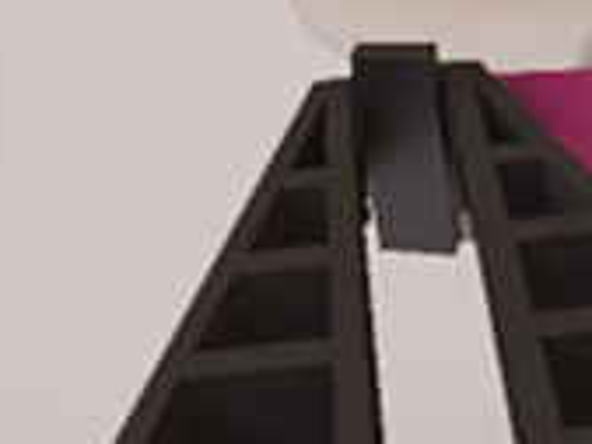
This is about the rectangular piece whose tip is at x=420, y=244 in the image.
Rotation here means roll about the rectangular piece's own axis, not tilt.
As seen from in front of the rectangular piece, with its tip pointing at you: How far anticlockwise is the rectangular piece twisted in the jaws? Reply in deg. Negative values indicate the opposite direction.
17.7
